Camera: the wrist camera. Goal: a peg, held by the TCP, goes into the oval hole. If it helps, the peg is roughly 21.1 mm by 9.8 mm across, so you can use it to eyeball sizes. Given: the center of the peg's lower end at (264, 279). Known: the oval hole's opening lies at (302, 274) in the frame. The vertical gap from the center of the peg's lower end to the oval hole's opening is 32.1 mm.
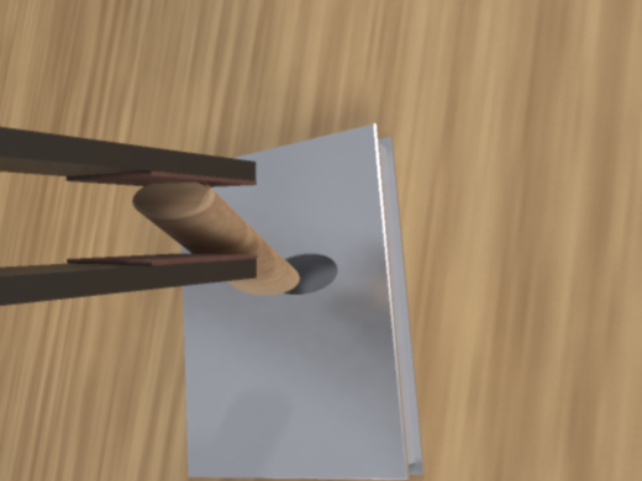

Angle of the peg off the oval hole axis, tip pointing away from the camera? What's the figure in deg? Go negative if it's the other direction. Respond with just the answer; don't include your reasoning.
0

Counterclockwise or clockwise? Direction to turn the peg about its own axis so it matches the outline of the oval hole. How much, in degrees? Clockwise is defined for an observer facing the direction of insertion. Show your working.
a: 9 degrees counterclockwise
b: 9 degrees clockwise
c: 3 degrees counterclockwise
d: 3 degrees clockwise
Across its tip, its midline runs from (261, 293) to (267, 264)
Matched to the oval hole, that would run from (263, 293) to (265, 264)
So it's rolled about 9° clockwise
Answer: a

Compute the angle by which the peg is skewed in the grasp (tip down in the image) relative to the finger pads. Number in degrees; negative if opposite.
24

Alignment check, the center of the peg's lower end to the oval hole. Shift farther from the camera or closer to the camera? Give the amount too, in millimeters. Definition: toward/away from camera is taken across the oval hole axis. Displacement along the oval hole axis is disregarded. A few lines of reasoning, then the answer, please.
Tip at (264, 279), oval hole at (302, 274)
Gap along the axis ≈ 32.1 mm
Pushed straight in, it lands at (314, 292)
Its miss has a component of 16.7 px closer to the camera
Scale that way ≈ 2.91 px/mm
Offset = 16.7 / 2.91 = 5.7 mm
Answer: 5.7 mm farther

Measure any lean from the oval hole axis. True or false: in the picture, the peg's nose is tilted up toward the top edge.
False

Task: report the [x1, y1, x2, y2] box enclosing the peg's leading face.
[233, 264, 297, 293]

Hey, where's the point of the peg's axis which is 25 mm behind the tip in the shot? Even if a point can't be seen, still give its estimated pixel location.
(223, 243)

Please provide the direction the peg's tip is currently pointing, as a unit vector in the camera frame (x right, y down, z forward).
[0.44, 0.39, 0.81]

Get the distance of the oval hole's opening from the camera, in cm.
23.2 cm

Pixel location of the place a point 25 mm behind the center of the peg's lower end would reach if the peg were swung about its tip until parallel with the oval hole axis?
(215, 266)
